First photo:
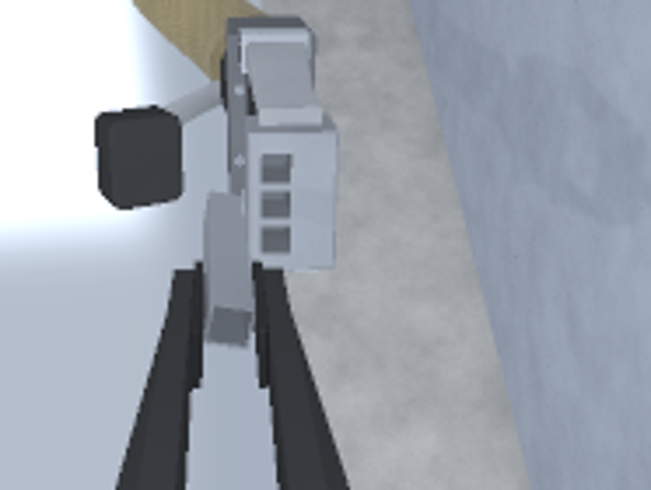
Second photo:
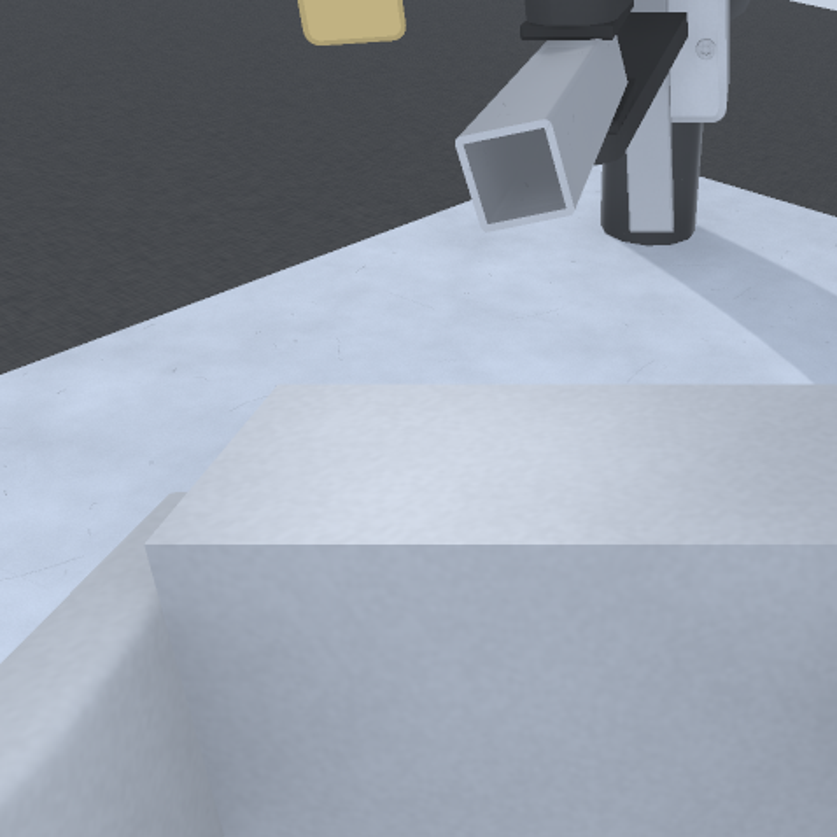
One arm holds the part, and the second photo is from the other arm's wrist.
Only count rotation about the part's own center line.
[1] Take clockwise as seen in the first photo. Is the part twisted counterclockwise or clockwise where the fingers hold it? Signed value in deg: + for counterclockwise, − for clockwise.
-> -11
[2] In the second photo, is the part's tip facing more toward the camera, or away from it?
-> Toward
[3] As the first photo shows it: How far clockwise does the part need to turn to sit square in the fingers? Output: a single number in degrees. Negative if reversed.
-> -11
